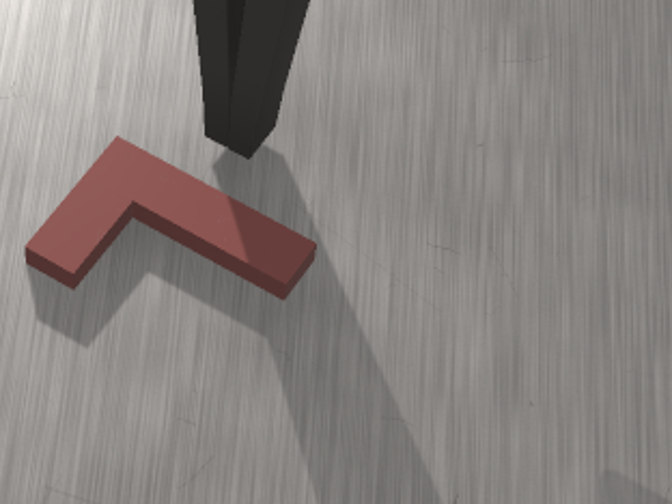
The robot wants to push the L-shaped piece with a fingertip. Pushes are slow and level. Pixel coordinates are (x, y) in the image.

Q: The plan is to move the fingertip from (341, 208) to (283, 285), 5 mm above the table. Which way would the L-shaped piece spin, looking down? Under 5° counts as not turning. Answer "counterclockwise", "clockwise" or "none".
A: clockwise
